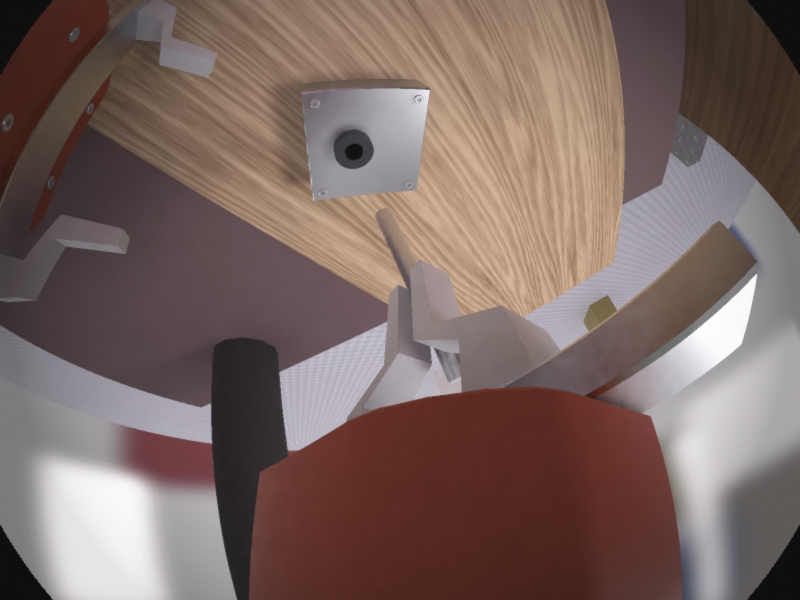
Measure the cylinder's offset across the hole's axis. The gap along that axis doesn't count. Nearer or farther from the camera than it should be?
farther
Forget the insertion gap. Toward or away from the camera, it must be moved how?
Toward the camera
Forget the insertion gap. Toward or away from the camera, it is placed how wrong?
Too far away from the camera
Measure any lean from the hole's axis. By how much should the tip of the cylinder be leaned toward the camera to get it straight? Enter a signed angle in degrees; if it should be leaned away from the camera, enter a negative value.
-5°
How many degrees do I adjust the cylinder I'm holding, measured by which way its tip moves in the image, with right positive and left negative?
5°
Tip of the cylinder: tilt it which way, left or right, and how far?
5° to the right
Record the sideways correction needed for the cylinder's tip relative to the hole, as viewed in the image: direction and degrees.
Right, 5°
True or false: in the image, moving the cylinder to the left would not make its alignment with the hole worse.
True
